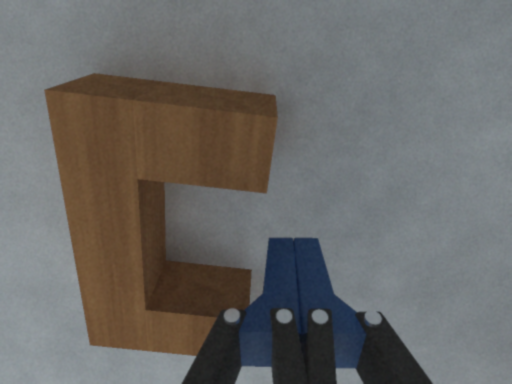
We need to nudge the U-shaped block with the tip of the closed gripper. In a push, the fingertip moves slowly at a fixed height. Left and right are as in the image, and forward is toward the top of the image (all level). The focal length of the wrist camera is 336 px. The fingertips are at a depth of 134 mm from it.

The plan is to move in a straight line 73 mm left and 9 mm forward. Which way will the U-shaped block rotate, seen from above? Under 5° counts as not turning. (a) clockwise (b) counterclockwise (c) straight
c
